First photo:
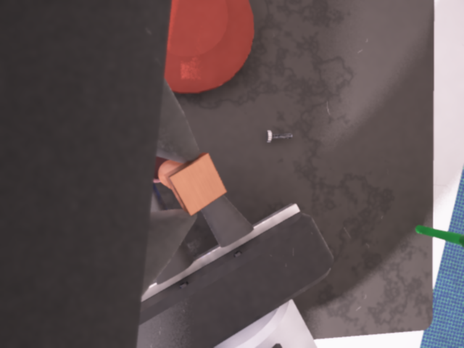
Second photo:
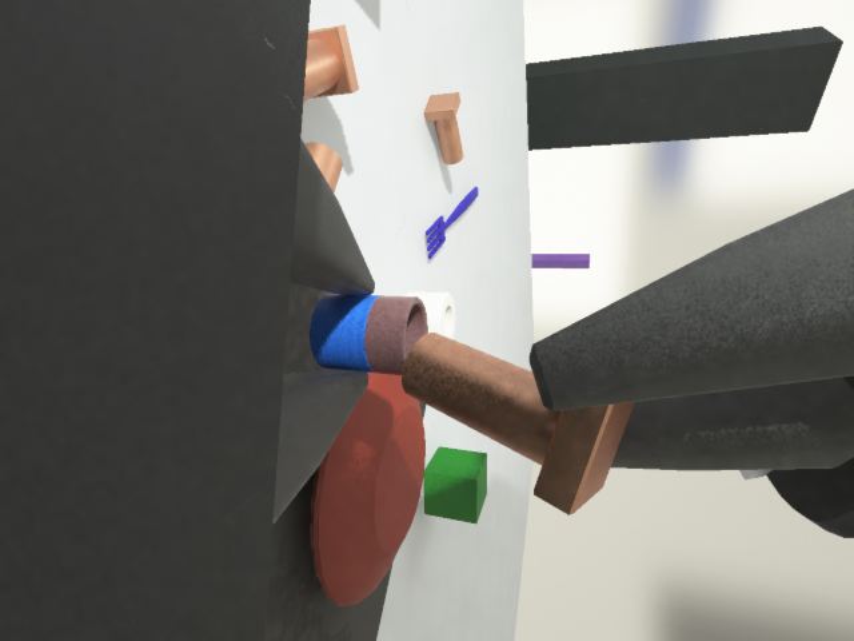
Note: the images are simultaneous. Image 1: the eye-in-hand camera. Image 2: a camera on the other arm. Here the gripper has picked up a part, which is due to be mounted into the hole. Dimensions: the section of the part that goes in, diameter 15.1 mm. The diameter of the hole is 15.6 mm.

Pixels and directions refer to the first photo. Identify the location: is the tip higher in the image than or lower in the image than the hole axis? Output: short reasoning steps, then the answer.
Tip at [172, 173], hole at [156, 165]
Gap along the axis ≈ 5.0 mm
Pushed straight in, it lands at [173, 173]
Its miss has a component of 8.1 px down in the image
Scale that way ≈ 1.74 px/mm
Offset = 8.1 / 1.74 = 4.7 mm
=> lower

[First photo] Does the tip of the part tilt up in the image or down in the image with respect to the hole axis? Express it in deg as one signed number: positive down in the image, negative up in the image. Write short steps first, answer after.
Tip at [172, 173]
30 mm back along its center line: [190, 181]
If it were straight, that would be at [163, 171]
The difference has a component of 9.4 px down in the image
At about 2.26 px/mm, that's 9.4 / 2.26 = 4.2 mm
Its rear end leans asin(4.2 / 30) = 8° that way, so its tip points up in the image
=> -8

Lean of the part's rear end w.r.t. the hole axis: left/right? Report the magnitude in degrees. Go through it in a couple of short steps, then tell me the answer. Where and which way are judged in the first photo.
Tip at [172, 173]
30 mm back along its center line: [190, 181]
If it were straight, that would be at [163, 171]
The difference has a component of 26.5 px right
At about 2.31 px/mm, that's 26.5 / 2.31 = 11.5 mm
Its rear end leans asin(11.5 / 30) = 23° that way, so its tip points left
=> right, 23°
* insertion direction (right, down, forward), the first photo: [-0.12, 0.02, 0.99]
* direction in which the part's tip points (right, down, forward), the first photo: [-0.49, -0.12, 0.86]
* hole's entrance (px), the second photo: [416, 336]
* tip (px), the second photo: [424, 364]
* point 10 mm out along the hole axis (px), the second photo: [456, 339]
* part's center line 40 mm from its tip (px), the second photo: [602, 447]
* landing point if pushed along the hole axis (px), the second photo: [403, 362]

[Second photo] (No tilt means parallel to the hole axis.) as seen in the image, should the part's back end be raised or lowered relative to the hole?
it should be raised.
